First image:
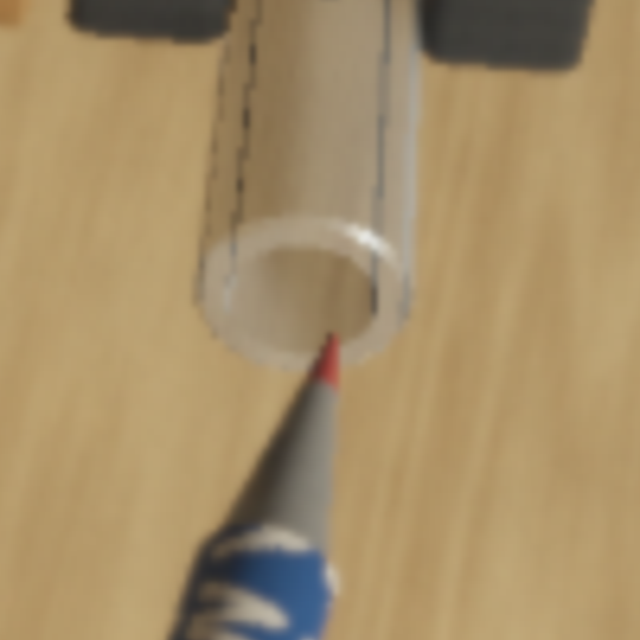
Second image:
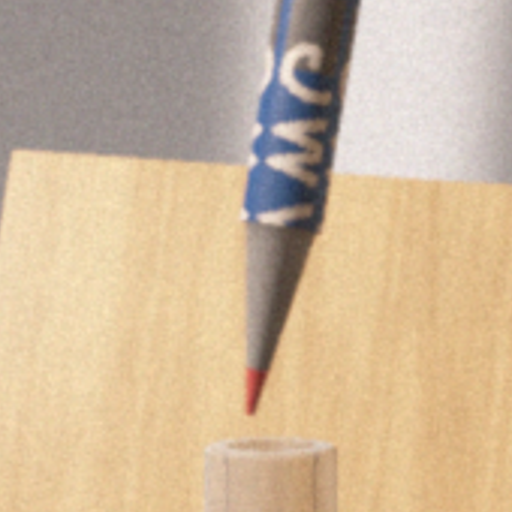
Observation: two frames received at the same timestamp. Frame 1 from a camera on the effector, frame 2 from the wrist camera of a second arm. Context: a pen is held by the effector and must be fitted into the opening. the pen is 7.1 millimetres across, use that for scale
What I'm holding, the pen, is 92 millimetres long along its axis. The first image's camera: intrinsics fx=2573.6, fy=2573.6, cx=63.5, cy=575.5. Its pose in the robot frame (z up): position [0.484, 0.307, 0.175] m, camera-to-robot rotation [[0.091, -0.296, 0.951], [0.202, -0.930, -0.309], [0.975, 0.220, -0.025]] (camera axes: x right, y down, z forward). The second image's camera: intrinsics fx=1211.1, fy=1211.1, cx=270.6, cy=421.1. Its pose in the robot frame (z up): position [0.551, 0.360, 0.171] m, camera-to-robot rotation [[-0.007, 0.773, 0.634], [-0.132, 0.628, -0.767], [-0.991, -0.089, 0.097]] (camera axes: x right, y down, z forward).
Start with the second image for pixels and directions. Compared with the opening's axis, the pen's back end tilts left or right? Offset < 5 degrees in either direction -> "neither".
right
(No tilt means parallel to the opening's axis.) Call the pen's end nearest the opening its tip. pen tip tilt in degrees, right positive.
-9
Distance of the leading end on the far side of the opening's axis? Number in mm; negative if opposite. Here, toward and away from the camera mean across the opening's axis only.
0.0
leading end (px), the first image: [334, 338]
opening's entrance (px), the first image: [301, 300]
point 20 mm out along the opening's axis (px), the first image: [280, 595]
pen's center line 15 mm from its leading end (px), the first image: [269, 555]
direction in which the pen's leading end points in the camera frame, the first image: [0.27, -0.75, 0.60]
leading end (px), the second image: [250, 415]
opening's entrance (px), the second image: [271, 445]
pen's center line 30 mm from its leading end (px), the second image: [308, 62]
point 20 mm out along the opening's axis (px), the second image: [271, 209]
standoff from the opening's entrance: 2.5 mm
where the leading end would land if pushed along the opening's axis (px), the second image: [250, 445]
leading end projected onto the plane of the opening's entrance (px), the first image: [336, 304]
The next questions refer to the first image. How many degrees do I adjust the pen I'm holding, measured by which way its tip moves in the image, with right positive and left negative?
-9°
